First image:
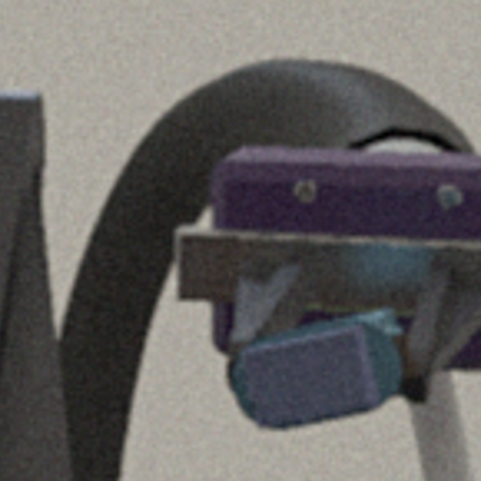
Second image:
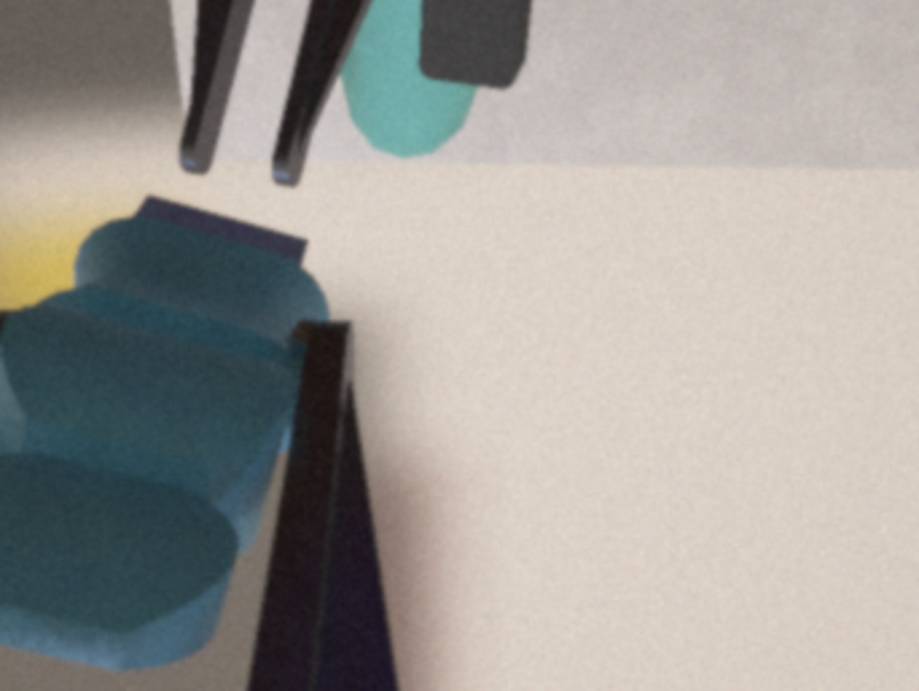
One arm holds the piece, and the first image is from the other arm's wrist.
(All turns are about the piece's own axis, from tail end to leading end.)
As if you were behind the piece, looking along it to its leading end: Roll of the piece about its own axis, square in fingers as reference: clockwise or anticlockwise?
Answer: Clockwise
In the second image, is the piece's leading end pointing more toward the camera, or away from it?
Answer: Away
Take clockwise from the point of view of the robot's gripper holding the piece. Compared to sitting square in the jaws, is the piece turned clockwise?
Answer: Yes
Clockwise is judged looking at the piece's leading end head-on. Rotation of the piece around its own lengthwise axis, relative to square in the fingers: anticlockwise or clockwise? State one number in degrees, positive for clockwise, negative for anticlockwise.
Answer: -15
